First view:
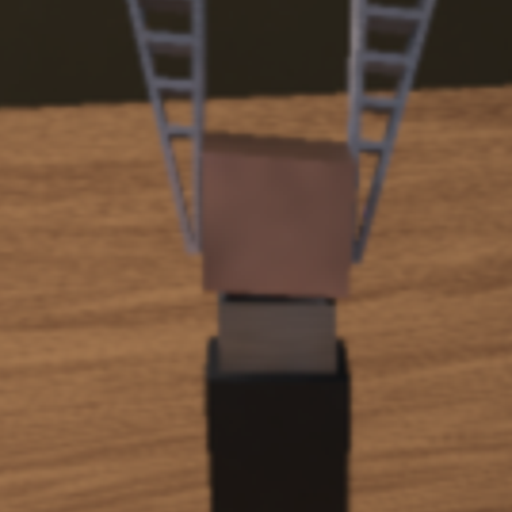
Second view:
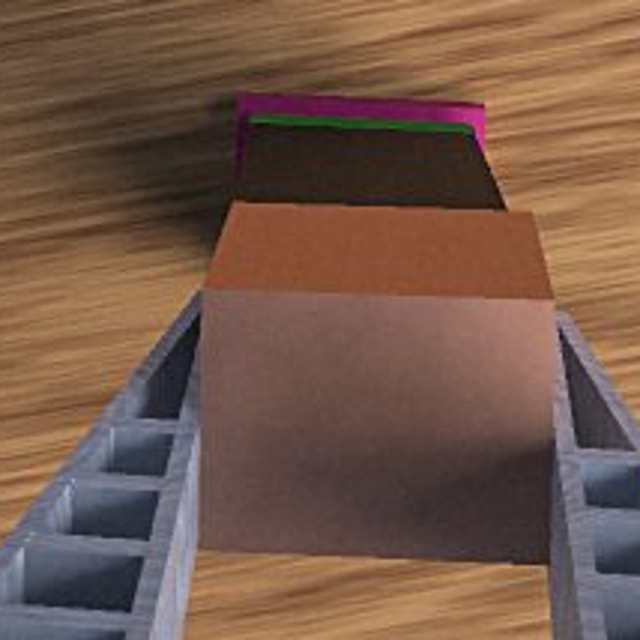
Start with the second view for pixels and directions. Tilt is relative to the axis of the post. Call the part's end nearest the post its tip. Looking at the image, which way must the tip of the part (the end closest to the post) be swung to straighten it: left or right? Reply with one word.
left

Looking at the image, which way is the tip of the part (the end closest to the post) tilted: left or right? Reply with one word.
right

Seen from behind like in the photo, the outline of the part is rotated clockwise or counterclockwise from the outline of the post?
counterclockwise

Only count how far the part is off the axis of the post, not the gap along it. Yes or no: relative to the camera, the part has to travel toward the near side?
No

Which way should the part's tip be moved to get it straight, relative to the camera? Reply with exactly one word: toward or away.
away

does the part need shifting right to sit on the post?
no

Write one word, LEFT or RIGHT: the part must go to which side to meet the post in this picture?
LEFT

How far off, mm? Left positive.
-2 mm

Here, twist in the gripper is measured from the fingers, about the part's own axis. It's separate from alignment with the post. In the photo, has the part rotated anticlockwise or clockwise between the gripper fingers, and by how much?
It has rotated 2° anticlockwise between the fingers.

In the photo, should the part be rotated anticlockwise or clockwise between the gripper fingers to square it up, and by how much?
It should be rotated 2° clockwise between the fingers.

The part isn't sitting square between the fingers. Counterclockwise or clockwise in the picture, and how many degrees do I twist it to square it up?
Clockwise, 2°
